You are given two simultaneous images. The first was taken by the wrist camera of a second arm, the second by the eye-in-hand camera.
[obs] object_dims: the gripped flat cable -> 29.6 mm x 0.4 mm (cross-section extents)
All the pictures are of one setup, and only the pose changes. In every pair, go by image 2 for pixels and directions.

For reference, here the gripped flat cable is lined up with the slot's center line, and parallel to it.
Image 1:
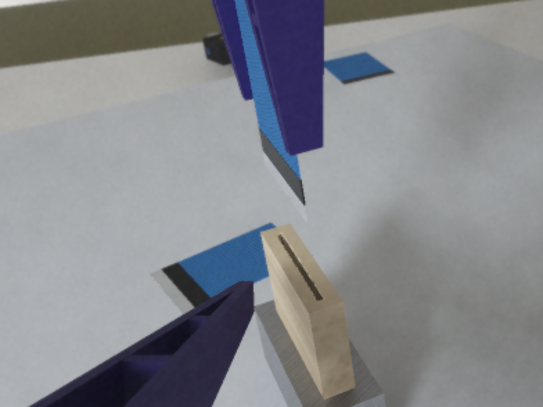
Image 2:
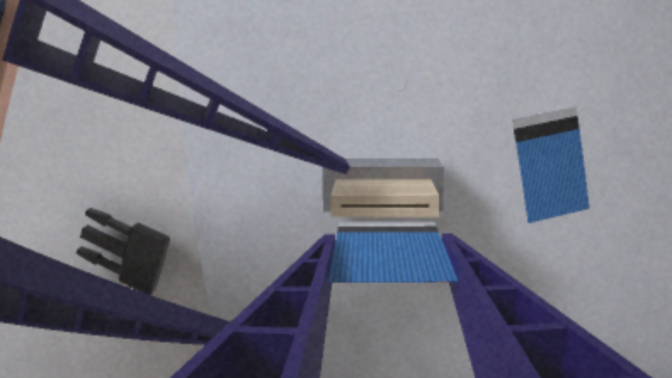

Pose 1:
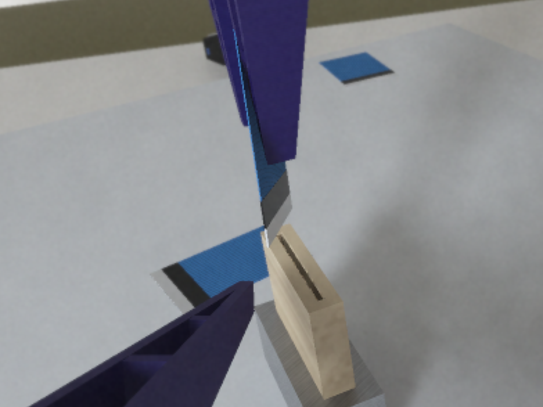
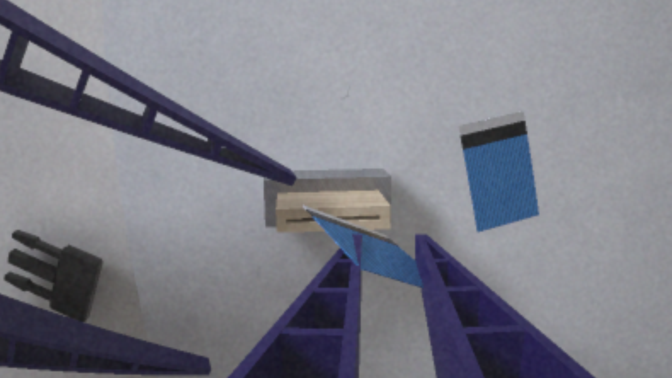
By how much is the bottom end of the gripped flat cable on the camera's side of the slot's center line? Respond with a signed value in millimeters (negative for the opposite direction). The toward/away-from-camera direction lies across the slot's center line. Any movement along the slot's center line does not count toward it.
0.9

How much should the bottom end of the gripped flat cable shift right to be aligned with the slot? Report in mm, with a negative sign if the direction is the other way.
-3.2

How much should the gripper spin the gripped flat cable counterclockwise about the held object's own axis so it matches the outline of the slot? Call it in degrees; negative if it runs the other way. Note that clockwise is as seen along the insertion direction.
25
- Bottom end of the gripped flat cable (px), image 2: (345, 221)
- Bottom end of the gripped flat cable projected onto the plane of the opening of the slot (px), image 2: (342, 213)

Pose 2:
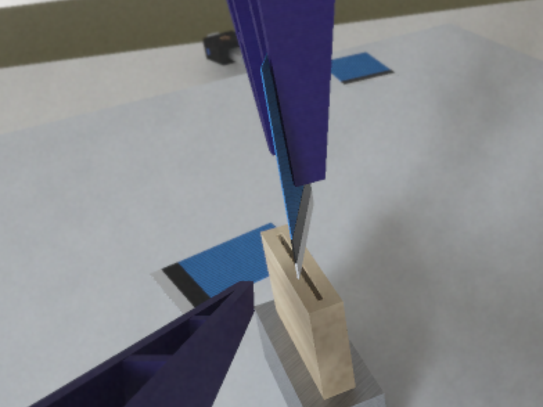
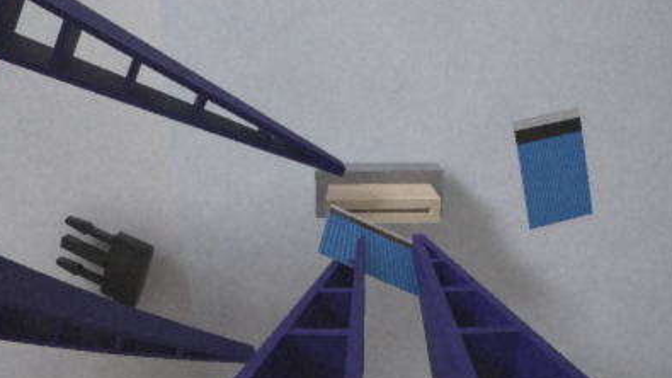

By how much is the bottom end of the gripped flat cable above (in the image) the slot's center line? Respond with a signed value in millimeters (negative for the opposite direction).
-2.1

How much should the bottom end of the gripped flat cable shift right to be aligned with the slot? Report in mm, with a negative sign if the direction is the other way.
2.9

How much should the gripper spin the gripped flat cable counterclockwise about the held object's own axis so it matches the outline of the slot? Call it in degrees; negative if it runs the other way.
25
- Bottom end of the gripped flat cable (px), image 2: (375, 224)
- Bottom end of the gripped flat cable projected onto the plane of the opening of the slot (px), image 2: (374, 217)

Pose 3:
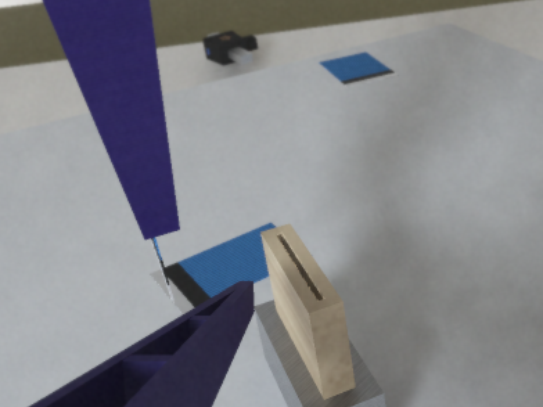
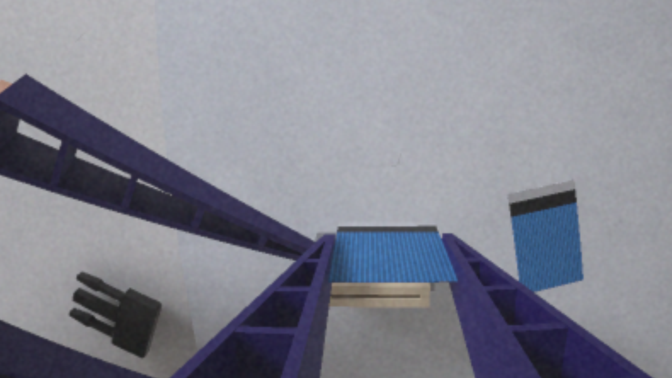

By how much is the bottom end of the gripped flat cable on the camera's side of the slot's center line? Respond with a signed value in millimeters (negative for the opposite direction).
28.8

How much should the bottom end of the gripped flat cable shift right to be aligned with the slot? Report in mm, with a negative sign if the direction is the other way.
-5.0

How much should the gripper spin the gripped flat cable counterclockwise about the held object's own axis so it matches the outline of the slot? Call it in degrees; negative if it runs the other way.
-1
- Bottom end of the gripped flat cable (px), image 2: (386, 222)
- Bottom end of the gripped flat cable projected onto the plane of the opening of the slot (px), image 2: (385, 214)
